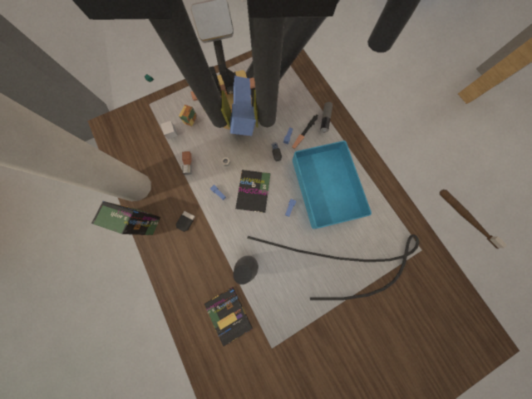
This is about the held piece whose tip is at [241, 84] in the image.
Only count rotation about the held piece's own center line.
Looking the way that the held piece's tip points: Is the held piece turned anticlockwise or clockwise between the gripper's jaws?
Clockwise
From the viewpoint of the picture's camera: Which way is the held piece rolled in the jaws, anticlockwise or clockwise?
Clockwise
